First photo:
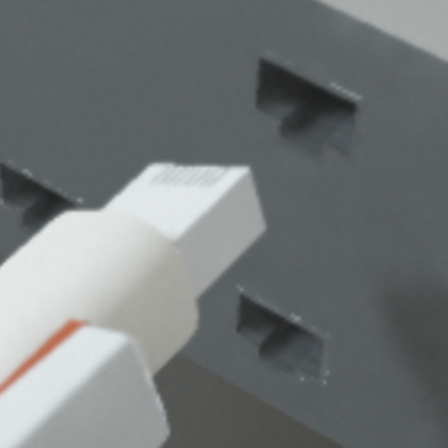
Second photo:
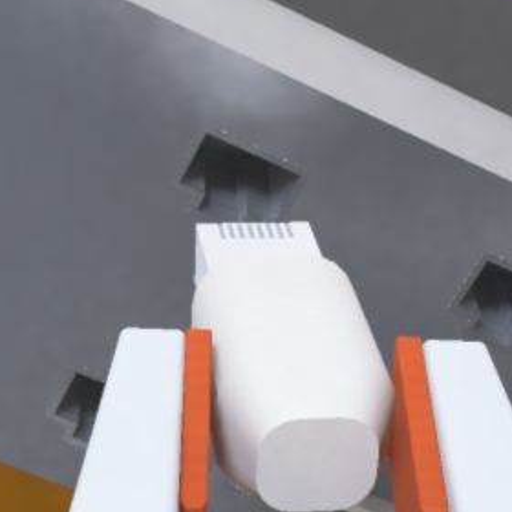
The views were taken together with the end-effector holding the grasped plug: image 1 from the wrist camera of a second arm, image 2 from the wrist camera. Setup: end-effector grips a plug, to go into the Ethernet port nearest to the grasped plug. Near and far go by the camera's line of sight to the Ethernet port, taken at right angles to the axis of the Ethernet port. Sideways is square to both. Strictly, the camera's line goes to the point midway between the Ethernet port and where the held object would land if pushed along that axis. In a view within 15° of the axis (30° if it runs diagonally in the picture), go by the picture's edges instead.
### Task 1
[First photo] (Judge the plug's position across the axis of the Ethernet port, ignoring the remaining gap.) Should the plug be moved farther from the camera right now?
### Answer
Yes

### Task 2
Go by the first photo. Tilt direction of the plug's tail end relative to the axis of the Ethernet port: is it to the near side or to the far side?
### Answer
near side

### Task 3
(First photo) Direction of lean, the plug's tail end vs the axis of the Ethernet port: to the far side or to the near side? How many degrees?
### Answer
7° to the near side

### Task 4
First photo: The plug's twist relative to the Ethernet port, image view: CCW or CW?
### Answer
CCW

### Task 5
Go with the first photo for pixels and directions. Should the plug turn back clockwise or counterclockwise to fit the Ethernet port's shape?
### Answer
clockwise
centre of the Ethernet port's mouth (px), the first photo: (305, 106)
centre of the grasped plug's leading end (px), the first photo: (210, 195)
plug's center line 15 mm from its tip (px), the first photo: (125, 275)
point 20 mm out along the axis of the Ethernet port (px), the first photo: (191, 213)
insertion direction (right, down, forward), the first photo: [0.58, -0.62, 0.52]
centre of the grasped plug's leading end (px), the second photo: (251, 251)
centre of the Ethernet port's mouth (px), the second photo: (240, 179)
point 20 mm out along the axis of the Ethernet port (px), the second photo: (245, 267)
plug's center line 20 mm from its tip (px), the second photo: (279, 342)
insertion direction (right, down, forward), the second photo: [-0.05, -0.55, 0.83]
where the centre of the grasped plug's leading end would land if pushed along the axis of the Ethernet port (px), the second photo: (246, 174)
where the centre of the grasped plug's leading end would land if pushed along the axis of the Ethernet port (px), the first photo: (308, 101)
